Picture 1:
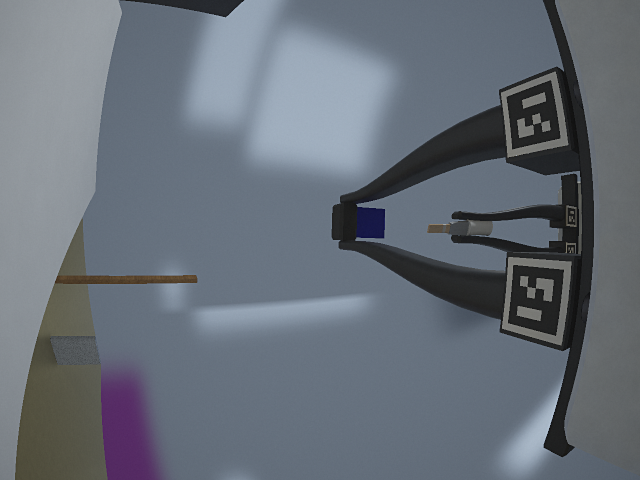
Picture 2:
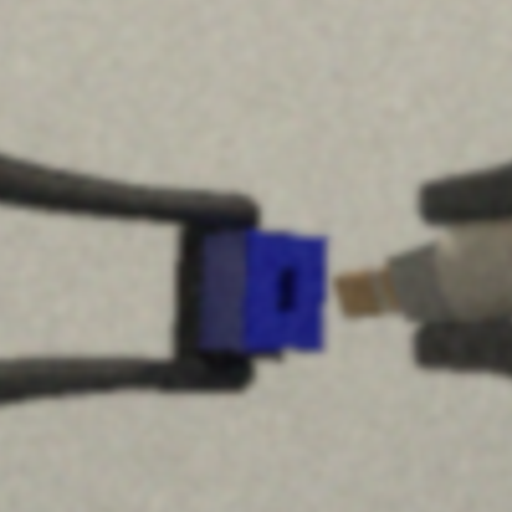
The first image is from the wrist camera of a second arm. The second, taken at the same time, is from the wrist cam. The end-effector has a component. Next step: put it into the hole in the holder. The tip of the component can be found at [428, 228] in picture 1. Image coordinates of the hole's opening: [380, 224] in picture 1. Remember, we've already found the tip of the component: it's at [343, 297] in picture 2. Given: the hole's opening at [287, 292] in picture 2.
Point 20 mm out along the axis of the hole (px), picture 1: [413, 225]
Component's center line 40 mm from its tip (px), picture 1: [480, 227]
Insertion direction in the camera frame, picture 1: [-0.96, -0.03, -0.28]
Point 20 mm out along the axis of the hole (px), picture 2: [357, 289]
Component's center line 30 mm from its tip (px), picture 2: [483, 274]
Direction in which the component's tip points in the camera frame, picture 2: [-0.40, 0.04, 0.91]
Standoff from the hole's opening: 26.8 mm
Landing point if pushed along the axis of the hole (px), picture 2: [250, 300]
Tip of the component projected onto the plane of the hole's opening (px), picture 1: [384, 226]
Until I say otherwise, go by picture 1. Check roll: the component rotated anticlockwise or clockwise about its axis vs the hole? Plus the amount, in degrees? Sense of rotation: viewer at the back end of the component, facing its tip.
Can't tell exactly from this view: probably between 2° clockwise and 29° anticlockwise. A closer look or another angle would help.
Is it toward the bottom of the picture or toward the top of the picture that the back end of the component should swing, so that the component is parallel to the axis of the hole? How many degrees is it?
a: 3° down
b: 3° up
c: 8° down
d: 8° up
a
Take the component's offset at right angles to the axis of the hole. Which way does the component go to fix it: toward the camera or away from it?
Away from the camera, 4.9 mm.
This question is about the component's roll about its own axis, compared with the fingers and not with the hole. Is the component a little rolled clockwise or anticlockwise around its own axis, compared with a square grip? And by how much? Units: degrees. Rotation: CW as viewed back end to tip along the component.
Can't tell exactly from this view: probably between 12° anticlockwise and 43° anticlockwise. I'd look again from closer, or from another side.
